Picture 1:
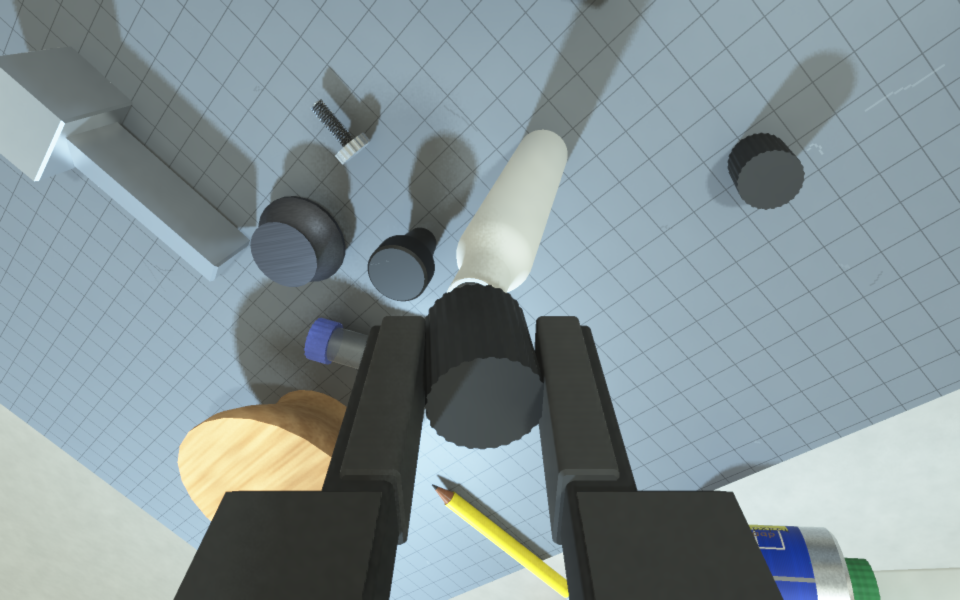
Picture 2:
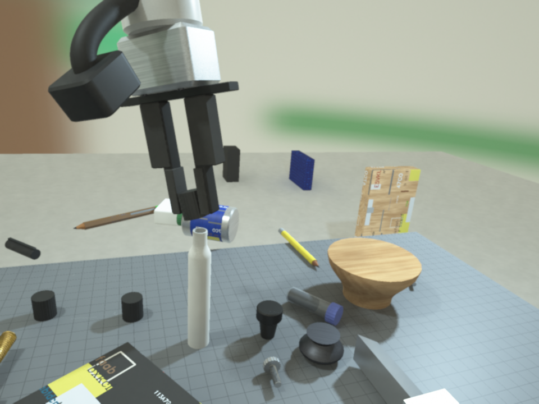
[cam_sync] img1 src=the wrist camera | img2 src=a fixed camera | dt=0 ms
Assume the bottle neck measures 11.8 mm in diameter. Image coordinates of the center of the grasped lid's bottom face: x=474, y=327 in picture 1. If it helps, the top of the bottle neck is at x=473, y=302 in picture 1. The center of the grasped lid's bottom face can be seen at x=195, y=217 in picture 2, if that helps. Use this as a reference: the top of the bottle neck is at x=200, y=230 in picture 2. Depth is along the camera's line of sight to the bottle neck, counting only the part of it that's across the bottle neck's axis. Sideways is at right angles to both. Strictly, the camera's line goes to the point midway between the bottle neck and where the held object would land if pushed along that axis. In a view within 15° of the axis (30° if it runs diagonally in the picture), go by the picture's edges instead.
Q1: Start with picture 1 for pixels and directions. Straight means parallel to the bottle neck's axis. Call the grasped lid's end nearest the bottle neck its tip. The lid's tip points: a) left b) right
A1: a
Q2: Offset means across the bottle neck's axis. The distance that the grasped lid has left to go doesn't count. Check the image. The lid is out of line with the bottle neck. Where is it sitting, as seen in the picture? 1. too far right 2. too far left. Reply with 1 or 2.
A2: 1
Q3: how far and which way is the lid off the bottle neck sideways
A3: 2.4 mm right
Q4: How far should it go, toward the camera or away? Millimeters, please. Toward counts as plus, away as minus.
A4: -2.4 mm
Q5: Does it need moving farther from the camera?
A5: Yes.
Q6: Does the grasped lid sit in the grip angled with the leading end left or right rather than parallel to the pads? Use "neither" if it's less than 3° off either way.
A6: Left
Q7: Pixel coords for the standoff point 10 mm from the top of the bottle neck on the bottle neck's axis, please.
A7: x=460, y=327
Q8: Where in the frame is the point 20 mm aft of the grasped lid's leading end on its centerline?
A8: x=485, y=399
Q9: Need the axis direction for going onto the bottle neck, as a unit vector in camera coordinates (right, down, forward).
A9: [0.22, -0.48, 0.85]
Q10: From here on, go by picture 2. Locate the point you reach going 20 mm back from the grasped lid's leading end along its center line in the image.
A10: x=189, y=192
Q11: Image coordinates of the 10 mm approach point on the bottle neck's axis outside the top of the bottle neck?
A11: x=200, y=218
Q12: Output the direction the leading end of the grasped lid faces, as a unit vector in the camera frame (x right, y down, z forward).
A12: [0.20, 0.96, 0.18]
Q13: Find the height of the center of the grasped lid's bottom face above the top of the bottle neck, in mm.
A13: 11.3 mm
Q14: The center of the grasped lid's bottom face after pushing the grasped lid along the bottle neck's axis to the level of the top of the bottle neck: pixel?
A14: x=195, y=230
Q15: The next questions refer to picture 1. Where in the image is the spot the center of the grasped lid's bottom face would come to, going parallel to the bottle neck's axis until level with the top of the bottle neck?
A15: x=487, y=298
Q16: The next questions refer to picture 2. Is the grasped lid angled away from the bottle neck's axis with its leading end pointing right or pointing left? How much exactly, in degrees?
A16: Right, 14°
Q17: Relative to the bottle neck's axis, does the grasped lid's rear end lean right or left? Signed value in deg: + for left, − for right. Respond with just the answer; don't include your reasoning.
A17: 14
